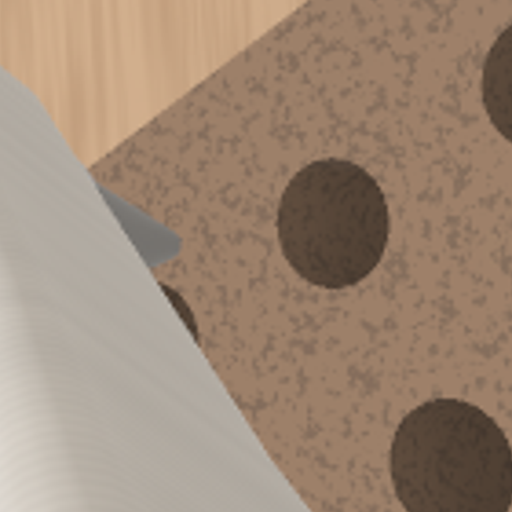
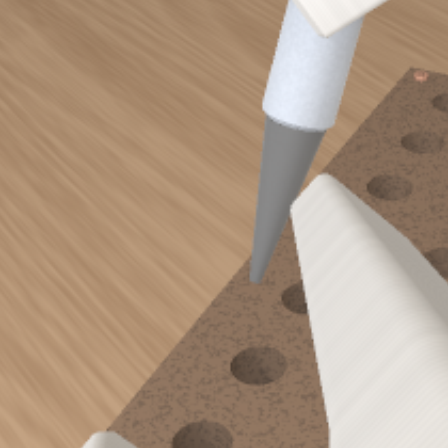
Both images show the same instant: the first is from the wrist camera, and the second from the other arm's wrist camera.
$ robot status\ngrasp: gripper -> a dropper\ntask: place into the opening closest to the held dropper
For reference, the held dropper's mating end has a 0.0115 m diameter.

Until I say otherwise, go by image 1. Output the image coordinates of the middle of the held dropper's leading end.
x=167, y=244
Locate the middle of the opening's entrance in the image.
x=331, y=223
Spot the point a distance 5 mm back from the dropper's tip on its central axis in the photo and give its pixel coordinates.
x=149, y=243
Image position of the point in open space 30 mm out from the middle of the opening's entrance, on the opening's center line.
x=122, y=218
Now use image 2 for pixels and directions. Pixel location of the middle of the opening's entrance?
x=258, y=365
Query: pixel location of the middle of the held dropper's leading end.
x=255, y=280
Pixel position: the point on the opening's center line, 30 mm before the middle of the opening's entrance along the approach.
x=248, y=250
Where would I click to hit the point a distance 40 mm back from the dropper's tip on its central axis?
x=305, y=85
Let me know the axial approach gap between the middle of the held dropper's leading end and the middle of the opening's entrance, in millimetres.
24.0 mm
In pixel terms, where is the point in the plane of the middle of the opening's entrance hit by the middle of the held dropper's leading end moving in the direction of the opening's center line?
x=263, y=370
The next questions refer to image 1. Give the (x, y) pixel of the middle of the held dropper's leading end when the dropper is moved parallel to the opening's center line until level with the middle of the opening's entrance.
x=330, y=245
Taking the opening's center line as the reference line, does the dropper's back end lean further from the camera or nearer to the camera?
nearer
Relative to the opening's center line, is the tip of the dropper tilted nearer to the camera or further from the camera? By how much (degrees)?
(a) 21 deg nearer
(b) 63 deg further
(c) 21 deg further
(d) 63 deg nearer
c
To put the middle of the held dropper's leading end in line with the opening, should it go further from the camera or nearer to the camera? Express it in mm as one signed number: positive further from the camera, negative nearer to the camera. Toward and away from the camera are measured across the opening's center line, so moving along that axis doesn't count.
-0.2
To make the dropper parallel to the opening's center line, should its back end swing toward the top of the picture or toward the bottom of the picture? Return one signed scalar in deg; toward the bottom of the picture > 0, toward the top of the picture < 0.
1
